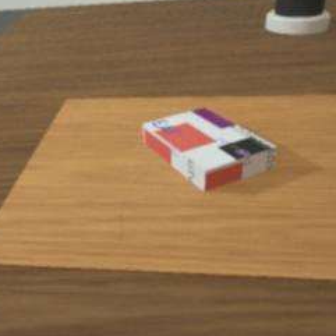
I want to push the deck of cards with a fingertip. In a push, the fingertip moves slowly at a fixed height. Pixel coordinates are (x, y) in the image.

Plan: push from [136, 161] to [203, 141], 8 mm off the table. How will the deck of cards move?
It slides, and turns clockwise by about 15° (seen from above).
